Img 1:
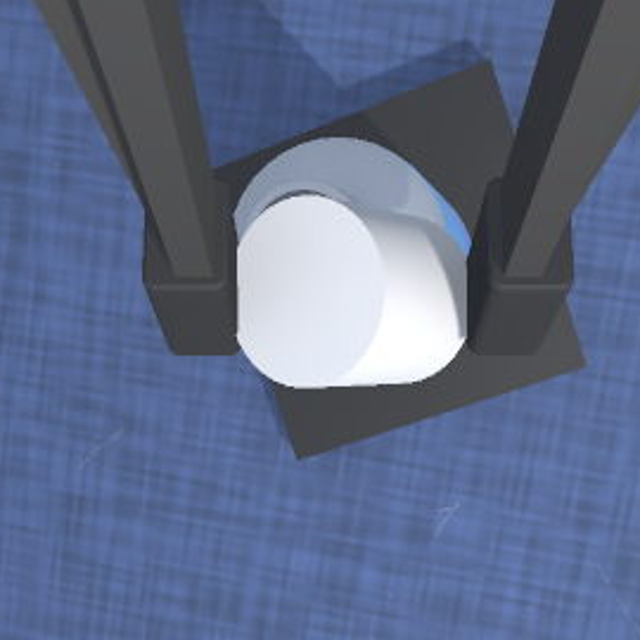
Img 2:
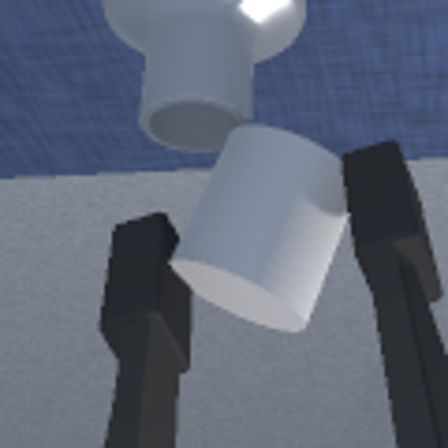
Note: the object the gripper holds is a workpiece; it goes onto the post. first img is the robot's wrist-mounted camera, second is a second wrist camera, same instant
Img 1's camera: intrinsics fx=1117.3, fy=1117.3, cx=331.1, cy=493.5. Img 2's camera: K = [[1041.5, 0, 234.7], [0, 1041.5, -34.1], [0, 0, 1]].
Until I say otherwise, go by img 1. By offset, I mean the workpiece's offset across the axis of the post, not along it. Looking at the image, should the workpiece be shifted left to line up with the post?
Yes
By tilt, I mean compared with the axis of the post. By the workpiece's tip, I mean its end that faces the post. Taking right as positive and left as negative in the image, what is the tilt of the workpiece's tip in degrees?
21.5°
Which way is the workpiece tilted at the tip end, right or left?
Right
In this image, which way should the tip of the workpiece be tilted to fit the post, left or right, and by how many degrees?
Left, 21.5 degrees
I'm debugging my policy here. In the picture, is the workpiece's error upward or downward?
Downward
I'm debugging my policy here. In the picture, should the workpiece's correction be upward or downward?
Upward
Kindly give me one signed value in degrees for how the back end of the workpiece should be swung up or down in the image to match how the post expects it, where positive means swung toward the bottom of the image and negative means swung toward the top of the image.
+1.5°
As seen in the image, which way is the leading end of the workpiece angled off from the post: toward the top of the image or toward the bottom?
bottom
